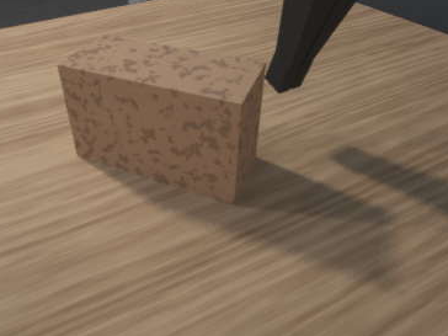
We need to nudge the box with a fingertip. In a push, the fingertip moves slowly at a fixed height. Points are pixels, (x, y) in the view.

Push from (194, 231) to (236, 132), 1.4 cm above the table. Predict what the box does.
It slides, and turns counterclockwise by about 40° (seen from above).

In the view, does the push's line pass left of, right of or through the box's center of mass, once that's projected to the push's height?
Right of it

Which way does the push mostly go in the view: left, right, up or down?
up
